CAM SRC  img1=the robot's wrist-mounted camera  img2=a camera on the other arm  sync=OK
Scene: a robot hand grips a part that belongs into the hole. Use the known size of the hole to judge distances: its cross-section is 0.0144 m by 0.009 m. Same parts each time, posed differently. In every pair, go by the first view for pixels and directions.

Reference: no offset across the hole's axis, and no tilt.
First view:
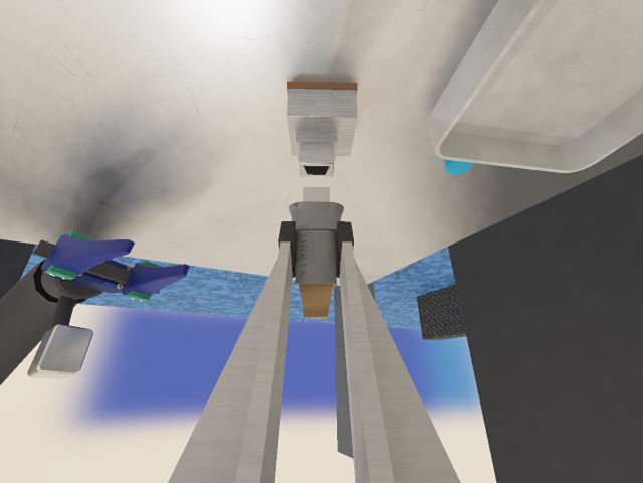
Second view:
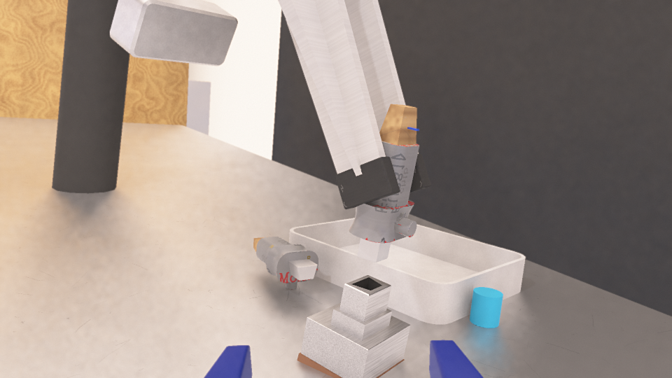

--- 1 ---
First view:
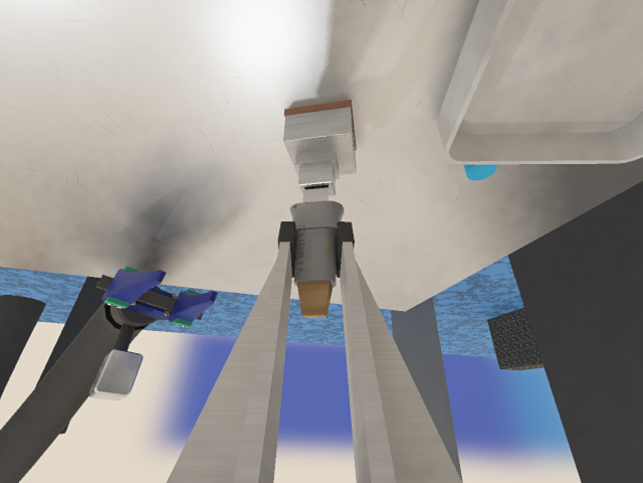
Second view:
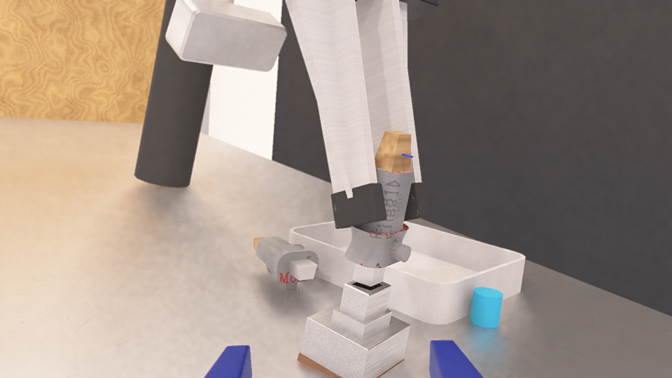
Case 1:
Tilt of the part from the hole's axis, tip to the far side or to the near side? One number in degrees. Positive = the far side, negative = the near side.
0

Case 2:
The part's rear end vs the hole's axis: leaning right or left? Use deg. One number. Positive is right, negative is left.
0

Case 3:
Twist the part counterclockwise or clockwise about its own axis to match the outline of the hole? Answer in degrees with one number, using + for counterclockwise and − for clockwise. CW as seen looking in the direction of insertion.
0

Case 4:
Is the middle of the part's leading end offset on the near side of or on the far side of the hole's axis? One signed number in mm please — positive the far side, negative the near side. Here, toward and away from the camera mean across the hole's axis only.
-0.1

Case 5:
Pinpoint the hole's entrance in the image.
[317, 190]

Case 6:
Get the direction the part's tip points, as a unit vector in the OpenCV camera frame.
[0.01, -0.92, 0.40]

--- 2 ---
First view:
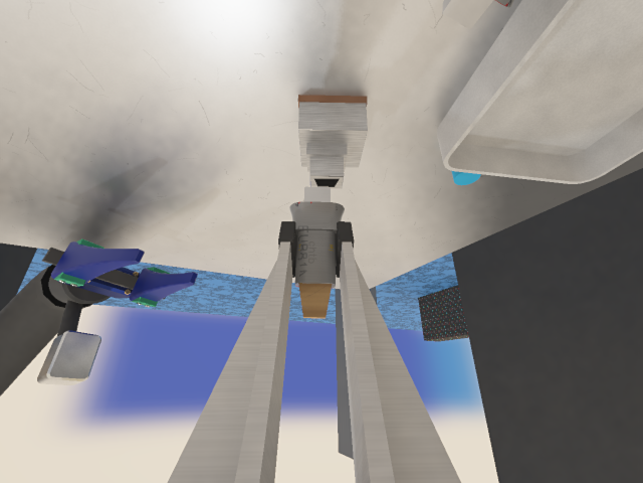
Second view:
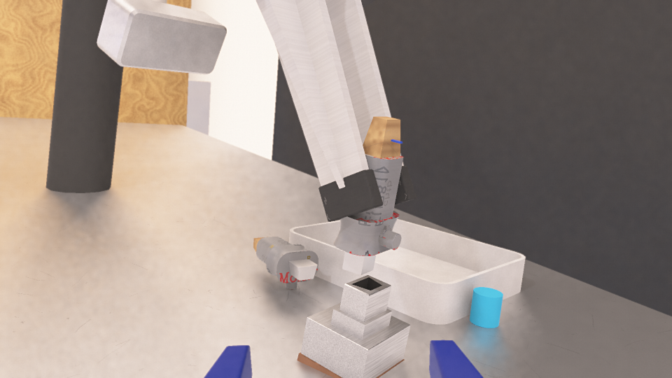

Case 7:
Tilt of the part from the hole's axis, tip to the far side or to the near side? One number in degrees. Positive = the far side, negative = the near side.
0

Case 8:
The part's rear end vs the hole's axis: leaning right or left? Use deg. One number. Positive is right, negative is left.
-1

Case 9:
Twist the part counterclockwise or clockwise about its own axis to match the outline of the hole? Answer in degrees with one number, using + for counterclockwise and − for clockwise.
0

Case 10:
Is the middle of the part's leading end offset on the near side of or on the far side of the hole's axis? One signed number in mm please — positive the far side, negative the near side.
-3.3

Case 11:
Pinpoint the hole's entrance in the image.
[326, 182]

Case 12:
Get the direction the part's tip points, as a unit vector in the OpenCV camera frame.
[0.01, -0.95, 0.32]

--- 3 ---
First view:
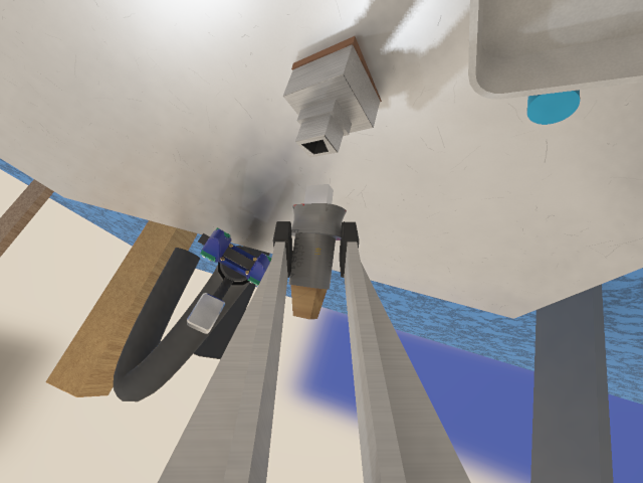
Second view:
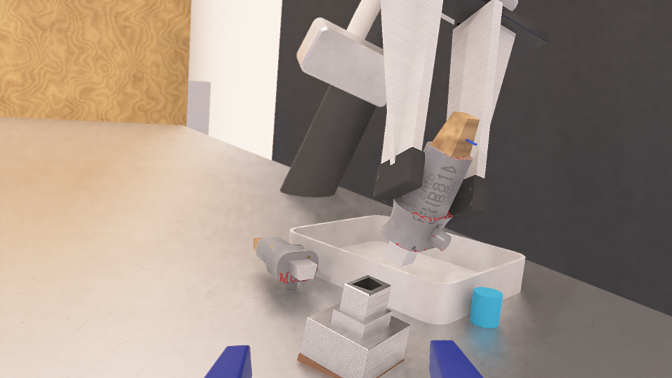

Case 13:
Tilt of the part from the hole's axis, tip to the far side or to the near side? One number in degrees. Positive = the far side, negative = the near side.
-9

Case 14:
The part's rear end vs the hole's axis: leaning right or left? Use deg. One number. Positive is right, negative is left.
9

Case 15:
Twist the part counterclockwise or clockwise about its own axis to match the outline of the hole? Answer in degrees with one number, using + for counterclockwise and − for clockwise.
4

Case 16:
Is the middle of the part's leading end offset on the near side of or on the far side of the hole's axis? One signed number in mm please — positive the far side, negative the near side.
8.7

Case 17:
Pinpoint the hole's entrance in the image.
[316, 147]

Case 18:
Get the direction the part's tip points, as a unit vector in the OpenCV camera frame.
[0.12, -0.98, 0.12]

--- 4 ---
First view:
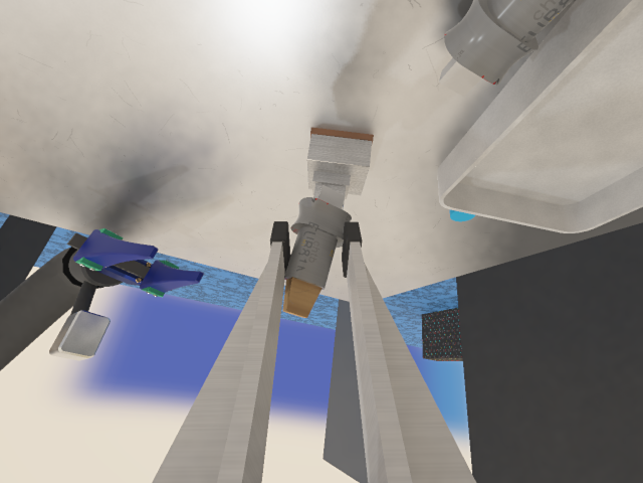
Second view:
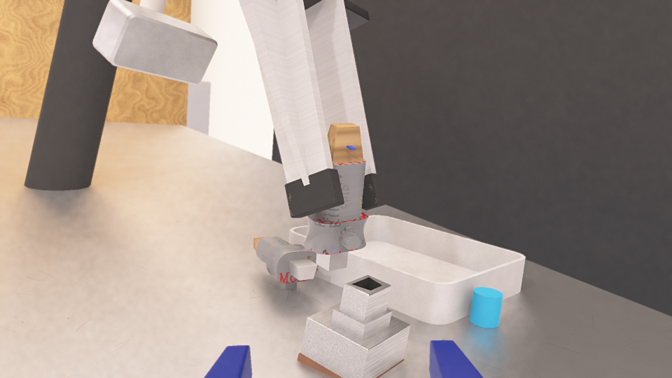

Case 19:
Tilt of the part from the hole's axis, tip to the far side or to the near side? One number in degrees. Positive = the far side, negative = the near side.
0

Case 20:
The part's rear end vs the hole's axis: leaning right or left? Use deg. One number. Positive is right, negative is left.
-8

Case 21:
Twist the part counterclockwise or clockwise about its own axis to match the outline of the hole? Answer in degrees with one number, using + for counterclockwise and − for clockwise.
23

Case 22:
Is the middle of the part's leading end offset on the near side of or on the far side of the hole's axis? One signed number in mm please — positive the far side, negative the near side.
-21.2

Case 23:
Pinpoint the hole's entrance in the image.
[327, 208]

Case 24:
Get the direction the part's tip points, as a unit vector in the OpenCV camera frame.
[0.26, -0.91, 0.33]
